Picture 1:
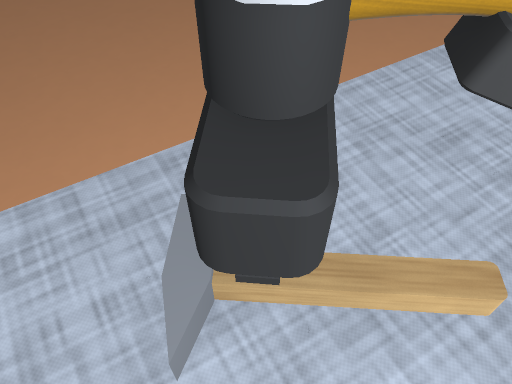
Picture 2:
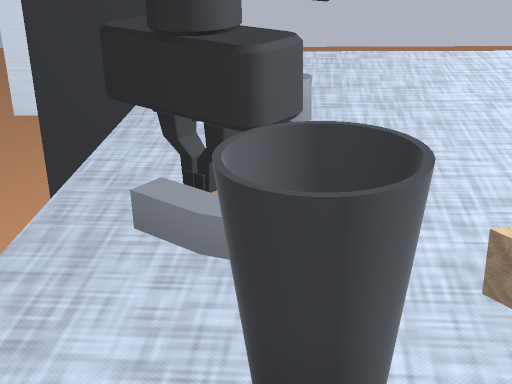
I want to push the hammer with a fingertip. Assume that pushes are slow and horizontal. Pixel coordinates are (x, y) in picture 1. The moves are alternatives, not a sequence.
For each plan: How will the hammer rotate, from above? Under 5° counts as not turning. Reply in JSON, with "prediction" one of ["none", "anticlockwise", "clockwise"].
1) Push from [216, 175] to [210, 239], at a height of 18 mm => {"prediction": "none"}
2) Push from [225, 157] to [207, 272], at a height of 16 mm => {"prediction": "none"}
